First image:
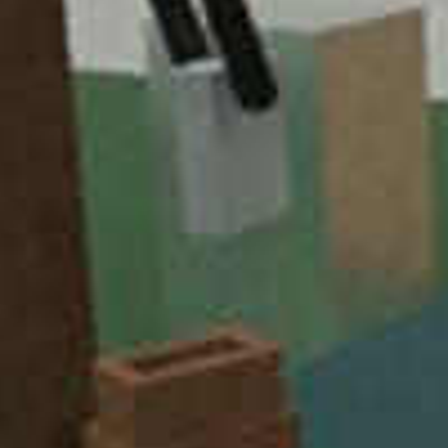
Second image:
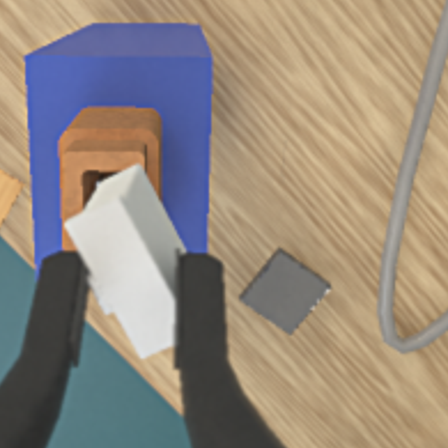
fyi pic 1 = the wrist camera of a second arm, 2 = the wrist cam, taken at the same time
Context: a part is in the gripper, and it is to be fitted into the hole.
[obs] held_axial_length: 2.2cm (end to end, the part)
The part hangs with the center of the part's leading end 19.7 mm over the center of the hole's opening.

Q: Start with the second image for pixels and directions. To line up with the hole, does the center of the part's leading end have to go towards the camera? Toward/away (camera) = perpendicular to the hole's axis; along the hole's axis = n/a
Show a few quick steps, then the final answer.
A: The second image: leading end at [147, 226], hole at [104, 222]
The first image: leading end at [240, 224], hole at [187, 354]
Let g be the gap along the axis, d the offset away from the second image's camera, and s the offset to the right in the second image
s ≈ 6.5 mm
In the second image it looks -1.5 mm out along the axis: 0.3 g + 0.95 d - 0.08 s = -1.5
In the first image it looks 17.2 mm out along the axis: 0.95 g - 0.07 d - 0.31 s = 17.2
Solving: g = 19.7 mm, d = -7.3 mm
Final answer: No
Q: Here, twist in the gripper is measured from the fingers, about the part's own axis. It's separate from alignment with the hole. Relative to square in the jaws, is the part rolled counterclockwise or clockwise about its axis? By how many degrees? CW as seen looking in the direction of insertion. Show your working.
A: Across its leading end, its midline runs from [127, 235] to [168, 216]
Square in the fingers, that would run from [124, 225] to [171, 226]
So it's rolled about 28° counterclockwise
Final answer: 28° counterclockwise
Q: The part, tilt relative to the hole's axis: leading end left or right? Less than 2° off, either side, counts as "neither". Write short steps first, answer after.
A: Leading end at [147, 226]
20 mm back along its center line: [132, 274]
If it were straight, that would be at [141, 274]
The difference has a component of 8.3 px left
At about 8.54 px/mm, that's 8.3 / 8.54 = 1.0 mm
Its rear end leans asin(1.0 / 20) = 3° that way, so its leading end points right
Final answer: Right
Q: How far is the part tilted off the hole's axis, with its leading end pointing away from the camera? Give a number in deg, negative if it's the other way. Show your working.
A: If it were straight, the part would be seen about 17° from end-on
It's seen about 17° from end-on
Its rear end leans 17 - 17 = 0°
Final answer: 0
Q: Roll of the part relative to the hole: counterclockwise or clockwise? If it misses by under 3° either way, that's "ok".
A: Counterclockwise
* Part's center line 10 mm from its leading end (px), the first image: [234, 152]
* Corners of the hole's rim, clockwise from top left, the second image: [81, 170], [125, 170], [126, 273], [84, 272]
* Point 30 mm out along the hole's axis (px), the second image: [83, 287]
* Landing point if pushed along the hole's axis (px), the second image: [152, 191]
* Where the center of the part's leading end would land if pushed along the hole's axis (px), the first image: [249, 360]
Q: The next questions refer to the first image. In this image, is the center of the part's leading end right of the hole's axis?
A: Yes
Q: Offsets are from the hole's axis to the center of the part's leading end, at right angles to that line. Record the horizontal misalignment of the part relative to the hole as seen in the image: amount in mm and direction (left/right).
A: 8.5 mm right
